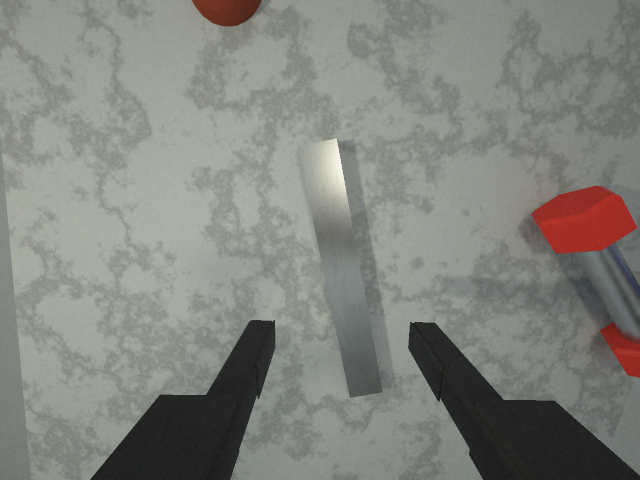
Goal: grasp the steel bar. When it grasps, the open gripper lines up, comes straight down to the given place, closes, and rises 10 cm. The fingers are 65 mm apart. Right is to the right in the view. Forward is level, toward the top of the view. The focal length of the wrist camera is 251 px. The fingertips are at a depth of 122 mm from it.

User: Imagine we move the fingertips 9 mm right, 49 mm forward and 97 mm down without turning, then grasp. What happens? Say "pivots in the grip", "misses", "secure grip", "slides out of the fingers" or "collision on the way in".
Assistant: pivots in the grip

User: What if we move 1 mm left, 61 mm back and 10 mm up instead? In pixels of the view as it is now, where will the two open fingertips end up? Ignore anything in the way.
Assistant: [274, 458] and [407, 461]

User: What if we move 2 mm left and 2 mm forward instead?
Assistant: [271, 329] and [405, 331]
